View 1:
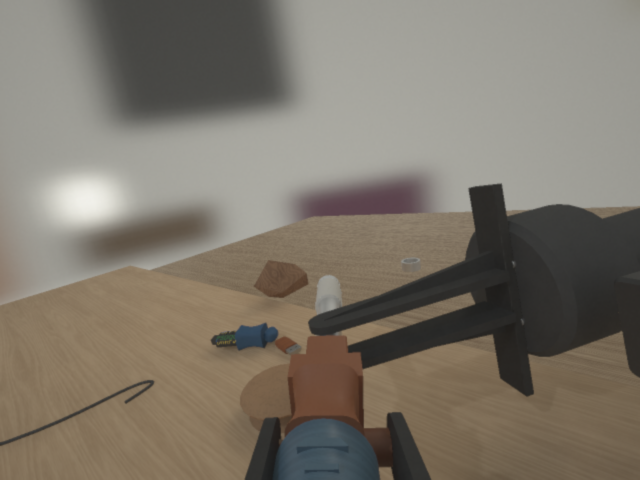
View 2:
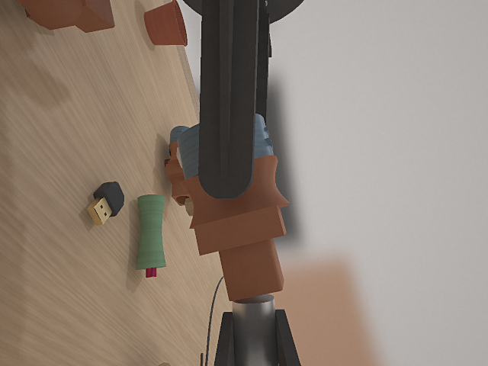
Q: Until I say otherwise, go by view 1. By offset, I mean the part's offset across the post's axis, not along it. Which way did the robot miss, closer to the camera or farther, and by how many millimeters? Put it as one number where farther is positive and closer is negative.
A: -2 mm
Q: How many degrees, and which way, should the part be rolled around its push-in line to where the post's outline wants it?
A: 10° counterclockwise.
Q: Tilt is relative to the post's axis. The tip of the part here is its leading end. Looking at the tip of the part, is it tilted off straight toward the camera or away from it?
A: Toward
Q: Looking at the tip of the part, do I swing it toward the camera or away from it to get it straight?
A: Away
